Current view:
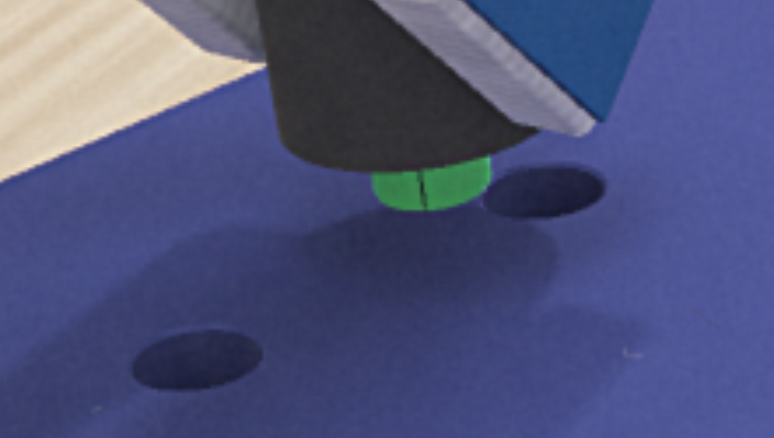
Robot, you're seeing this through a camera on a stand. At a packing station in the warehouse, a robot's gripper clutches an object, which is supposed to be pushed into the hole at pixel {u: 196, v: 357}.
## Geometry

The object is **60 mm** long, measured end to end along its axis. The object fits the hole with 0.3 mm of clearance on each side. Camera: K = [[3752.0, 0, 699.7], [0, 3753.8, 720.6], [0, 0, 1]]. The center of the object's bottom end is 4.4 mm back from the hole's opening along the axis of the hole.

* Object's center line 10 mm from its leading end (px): [415, 72]
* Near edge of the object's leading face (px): [438, 209]
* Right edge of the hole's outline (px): [261, 348]
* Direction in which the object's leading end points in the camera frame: [0.10, 0.84, 0.54]
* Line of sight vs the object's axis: 66 degrees
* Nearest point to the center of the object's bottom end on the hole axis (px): [188, 307]
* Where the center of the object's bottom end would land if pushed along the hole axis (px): [439, 234]

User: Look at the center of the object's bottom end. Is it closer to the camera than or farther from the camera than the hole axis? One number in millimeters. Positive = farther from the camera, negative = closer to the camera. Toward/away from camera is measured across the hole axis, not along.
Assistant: 16.1

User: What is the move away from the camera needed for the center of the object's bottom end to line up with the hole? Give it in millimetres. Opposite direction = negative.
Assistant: -16.1

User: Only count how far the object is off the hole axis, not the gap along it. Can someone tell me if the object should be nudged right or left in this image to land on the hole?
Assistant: It should be nudged left.

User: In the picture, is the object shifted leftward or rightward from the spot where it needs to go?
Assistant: It's shifted rightward.
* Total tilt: 2 degrees
